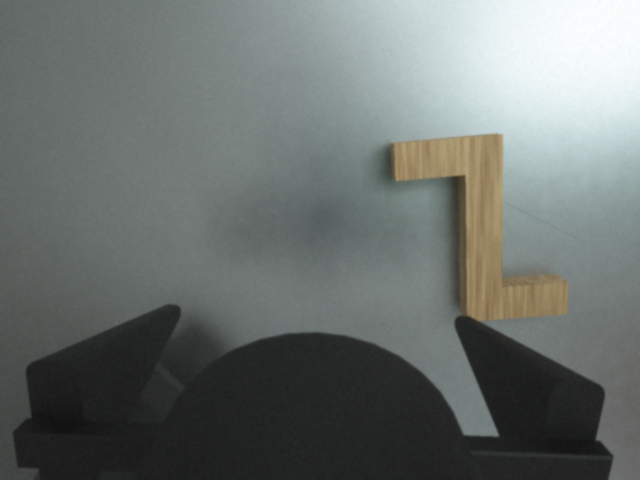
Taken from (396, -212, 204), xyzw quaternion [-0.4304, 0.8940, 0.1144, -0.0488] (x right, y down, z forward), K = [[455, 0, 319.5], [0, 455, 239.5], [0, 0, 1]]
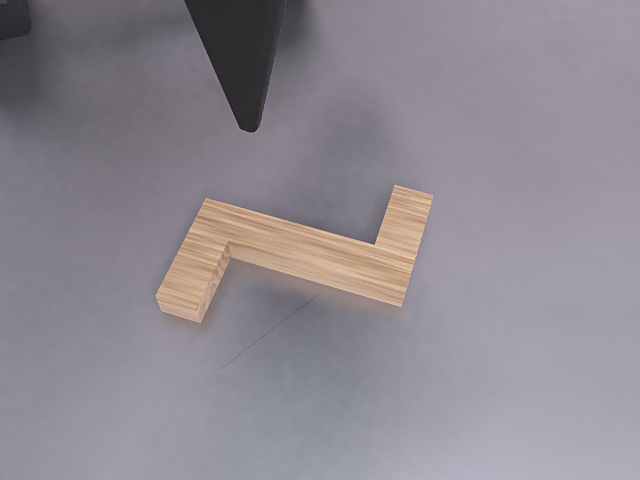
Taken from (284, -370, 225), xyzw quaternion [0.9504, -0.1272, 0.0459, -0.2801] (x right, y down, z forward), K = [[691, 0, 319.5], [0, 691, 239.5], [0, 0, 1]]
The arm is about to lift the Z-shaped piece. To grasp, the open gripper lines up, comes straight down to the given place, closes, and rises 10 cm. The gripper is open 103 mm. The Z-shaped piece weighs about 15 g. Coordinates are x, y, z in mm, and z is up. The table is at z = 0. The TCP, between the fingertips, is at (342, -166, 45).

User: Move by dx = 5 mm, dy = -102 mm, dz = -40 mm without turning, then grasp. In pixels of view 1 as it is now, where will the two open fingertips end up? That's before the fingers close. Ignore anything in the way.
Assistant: (377, 125) and (620, 135)

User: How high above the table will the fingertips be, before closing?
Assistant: 5 mm

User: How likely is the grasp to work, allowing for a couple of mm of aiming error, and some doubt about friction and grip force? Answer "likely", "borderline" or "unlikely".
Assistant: unlikely
